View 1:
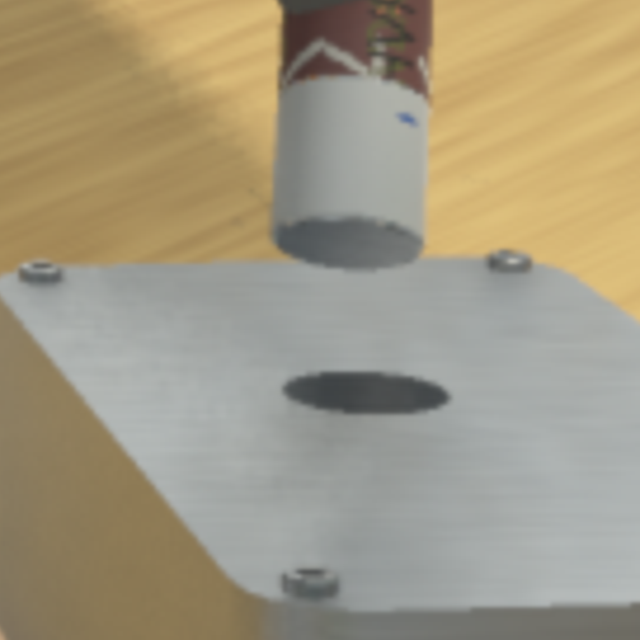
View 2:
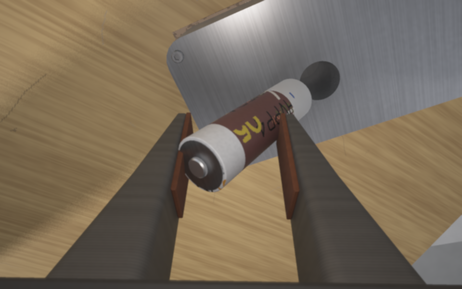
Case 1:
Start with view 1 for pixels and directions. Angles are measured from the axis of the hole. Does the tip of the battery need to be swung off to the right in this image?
Yes.
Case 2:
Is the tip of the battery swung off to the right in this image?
No.
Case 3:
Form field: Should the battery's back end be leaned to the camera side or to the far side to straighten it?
The back end should be leaned 34° to the camera side.
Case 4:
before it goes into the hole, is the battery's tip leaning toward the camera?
yes
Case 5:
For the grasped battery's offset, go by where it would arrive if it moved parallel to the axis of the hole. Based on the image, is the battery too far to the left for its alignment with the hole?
Yes
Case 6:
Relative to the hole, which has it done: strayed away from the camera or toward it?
away
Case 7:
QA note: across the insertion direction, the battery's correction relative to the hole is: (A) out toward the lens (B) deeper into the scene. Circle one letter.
A
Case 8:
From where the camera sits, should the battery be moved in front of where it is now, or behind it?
in front
